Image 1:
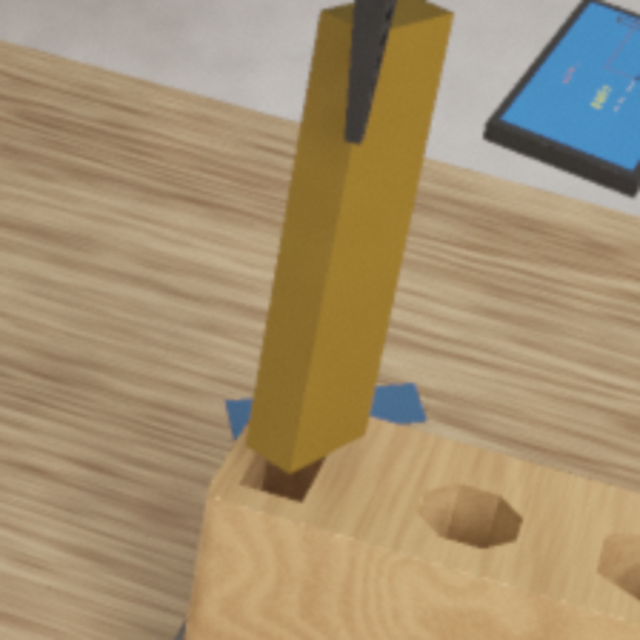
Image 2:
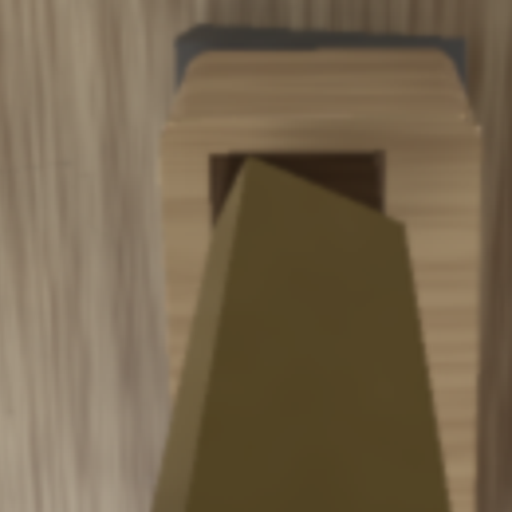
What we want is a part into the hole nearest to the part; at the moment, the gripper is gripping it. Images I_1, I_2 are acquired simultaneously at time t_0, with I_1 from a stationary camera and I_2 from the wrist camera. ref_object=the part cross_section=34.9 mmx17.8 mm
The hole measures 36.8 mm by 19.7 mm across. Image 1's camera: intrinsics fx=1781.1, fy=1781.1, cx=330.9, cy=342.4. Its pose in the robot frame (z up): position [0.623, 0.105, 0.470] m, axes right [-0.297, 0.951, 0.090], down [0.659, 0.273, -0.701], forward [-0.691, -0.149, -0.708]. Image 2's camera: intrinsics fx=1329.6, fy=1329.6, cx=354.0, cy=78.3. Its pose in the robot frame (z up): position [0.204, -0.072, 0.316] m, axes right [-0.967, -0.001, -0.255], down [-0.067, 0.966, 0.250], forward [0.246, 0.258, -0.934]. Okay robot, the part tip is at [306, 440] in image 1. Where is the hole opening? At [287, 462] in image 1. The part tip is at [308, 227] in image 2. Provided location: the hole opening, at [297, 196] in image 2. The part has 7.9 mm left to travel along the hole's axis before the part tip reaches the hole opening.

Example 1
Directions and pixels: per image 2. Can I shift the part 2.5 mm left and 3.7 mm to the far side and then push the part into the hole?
No. That move goes the wrong way. Roll the part 25 deg counterclockwise, as seen from its back end. Shift the part 2.5 mm left and 3.7 mm to the near side. Then slide it straight in.
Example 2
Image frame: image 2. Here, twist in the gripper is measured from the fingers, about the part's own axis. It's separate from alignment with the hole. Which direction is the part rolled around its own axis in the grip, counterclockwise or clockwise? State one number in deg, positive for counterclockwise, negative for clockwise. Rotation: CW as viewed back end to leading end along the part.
-25
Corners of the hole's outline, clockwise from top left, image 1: [273, 423], [334, 441], [302, 503], [238, 484]
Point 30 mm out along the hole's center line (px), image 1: [303, 377]
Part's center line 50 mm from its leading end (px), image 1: [334, 294]
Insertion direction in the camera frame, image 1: [-0.17, 0.86, 0.49]
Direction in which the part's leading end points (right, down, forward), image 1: [-0.17, 0.86, 0.49]
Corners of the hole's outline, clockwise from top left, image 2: [207, 152], [386, 150], [386, 239], [211, 242]
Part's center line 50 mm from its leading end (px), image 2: [305, 336]
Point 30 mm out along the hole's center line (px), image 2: [294, 251]
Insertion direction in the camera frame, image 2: [-0.02, -0.26, 0.97]
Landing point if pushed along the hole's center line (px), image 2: [309, 213]
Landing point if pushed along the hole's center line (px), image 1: [301, 461]
